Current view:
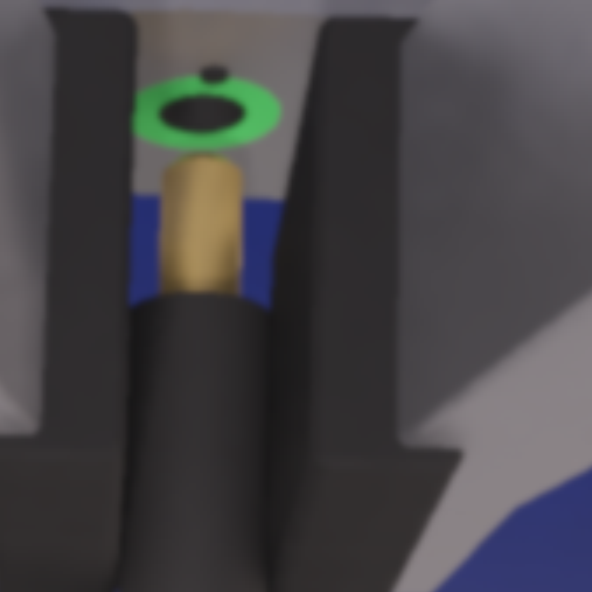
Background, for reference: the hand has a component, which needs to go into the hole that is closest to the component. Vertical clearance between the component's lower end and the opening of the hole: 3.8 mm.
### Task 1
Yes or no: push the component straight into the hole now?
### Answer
Yes. It's lined up and straight, so guide it straight in.
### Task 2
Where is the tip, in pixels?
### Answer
[202, 164]
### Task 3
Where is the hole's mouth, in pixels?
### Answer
[202, 113]
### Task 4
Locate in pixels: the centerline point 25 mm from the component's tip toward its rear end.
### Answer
[193, 519]
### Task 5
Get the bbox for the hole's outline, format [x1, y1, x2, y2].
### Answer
[157, 92, 247, 134]
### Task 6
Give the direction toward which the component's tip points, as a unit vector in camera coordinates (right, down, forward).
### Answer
[0.03, -0.99, 0.17]
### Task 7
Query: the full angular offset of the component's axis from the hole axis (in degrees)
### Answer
2°
